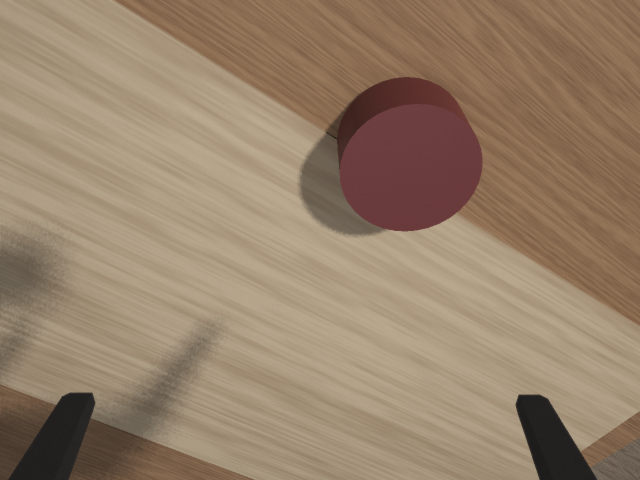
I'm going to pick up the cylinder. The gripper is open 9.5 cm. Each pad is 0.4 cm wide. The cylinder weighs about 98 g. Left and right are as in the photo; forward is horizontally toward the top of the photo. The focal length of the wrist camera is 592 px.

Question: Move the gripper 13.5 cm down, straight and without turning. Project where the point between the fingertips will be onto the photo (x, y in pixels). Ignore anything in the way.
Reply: (309, 142)

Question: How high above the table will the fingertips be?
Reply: 4.7 cm

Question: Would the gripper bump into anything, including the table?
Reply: No.

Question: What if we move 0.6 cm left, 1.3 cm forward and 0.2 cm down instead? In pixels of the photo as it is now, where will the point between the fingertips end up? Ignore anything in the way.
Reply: (276, 349)

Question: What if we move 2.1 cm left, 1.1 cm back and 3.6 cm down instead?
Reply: (233, 325)

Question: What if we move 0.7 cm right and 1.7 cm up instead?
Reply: (343, 466)

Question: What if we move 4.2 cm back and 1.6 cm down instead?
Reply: (309, 452)

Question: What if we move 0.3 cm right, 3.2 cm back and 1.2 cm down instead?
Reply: (320, 443)
